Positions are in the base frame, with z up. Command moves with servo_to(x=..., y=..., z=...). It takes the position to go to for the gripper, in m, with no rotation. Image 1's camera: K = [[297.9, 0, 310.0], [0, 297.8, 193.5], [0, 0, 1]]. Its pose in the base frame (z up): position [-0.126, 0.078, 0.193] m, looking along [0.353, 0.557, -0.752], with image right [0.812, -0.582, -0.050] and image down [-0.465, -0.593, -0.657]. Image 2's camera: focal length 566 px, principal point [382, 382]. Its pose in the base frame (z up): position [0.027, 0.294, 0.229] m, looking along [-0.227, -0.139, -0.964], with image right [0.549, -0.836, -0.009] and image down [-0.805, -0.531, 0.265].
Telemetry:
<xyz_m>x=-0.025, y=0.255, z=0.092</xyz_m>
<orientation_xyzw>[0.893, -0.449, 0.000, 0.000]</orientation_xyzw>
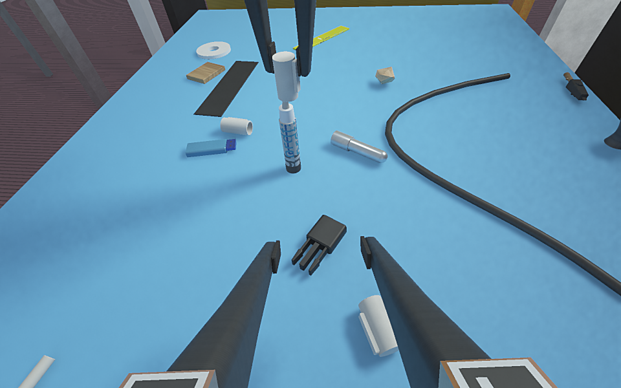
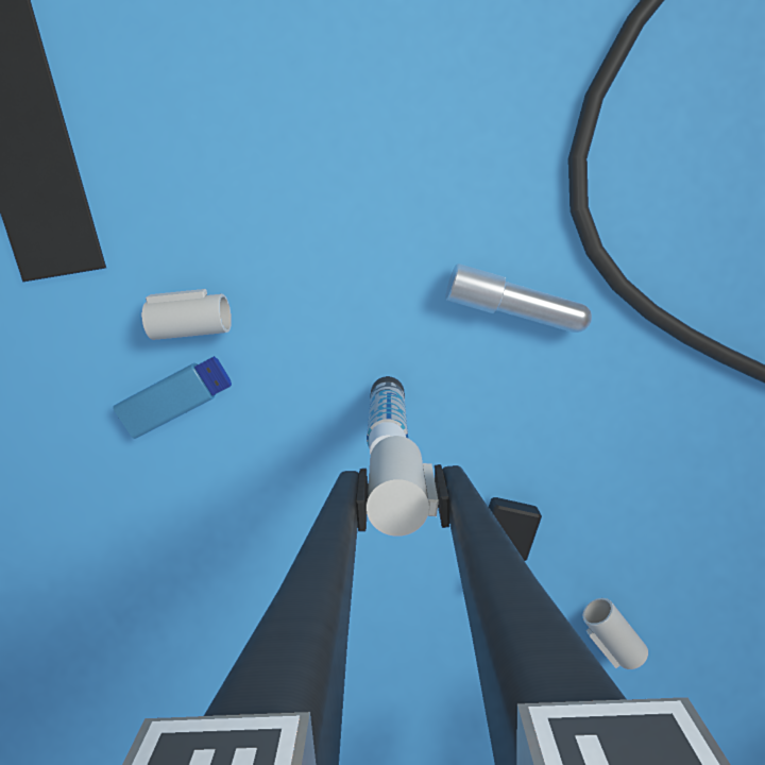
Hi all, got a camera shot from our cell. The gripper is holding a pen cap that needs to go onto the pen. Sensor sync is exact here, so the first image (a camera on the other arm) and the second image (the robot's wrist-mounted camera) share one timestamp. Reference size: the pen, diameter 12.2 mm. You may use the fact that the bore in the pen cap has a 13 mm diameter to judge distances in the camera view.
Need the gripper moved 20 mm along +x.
servo_to(x=-0.005, y=0.255, z=0.092)
